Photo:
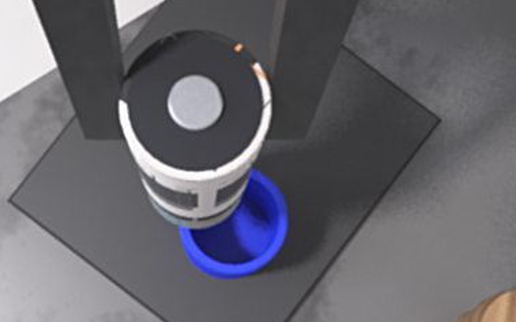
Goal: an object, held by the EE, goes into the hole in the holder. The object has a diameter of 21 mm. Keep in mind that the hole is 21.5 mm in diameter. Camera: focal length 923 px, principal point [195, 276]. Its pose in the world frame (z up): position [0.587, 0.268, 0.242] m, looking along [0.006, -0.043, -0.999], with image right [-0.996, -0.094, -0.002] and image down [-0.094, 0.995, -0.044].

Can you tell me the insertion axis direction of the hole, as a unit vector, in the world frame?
[0.00, 0.00, -1.00]
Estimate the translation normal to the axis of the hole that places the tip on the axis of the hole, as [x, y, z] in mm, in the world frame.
[-9.4, 5.7, 0.0]
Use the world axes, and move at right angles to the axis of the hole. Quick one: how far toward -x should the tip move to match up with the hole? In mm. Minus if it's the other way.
9.4
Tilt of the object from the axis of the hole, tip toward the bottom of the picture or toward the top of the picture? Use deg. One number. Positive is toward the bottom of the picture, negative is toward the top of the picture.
0
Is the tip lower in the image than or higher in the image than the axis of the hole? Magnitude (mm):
higher, 6.5 mm
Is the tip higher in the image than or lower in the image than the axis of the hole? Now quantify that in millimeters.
higher, 6.5 mm
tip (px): [195, 179]
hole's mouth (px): [233, 219]
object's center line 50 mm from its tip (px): [195, 133]
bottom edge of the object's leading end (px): [195, 228]
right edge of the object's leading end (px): [244, 179]
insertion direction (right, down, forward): [0.00, 0.04, 1.00]
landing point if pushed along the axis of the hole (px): [195, 191]
